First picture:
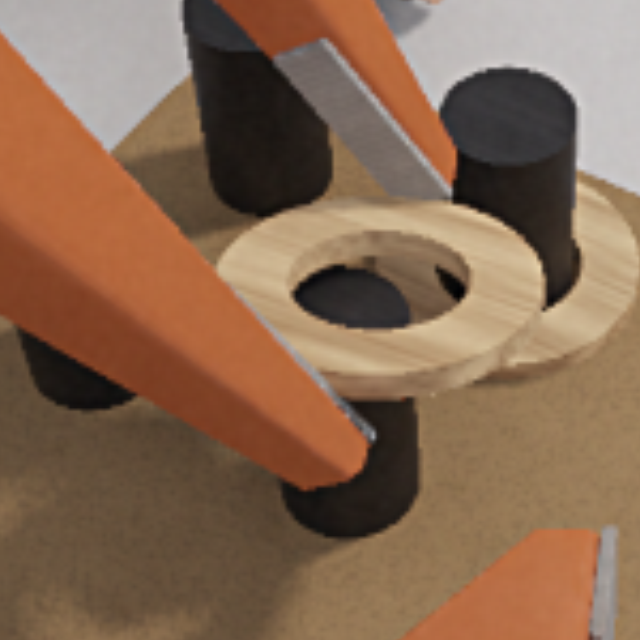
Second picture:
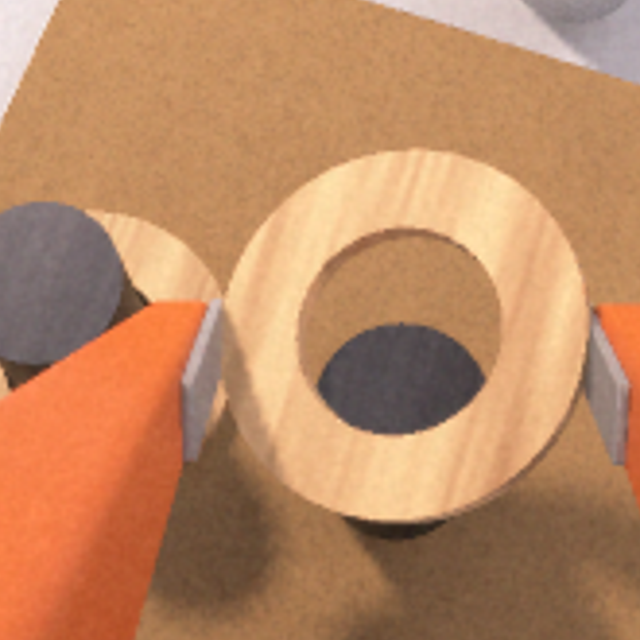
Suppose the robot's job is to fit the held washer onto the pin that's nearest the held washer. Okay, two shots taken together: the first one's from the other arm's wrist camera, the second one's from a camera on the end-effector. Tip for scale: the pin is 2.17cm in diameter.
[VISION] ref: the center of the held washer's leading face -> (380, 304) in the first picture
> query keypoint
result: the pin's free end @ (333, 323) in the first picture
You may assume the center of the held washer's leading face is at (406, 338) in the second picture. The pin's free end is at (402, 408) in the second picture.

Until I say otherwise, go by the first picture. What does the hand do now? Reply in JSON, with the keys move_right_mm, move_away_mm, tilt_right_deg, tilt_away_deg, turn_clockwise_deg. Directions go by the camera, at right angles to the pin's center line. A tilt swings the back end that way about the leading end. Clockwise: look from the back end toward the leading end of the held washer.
{"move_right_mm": -6.6, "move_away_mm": 2.6, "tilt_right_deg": -3, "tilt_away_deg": -16, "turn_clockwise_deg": 0}
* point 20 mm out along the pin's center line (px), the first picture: (322, 227)
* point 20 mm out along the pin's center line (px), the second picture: (407, 366)
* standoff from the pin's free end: 6.4 mm
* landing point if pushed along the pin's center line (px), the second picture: (405, 352)
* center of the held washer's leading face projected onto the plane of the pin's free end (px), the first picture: (382, 333)
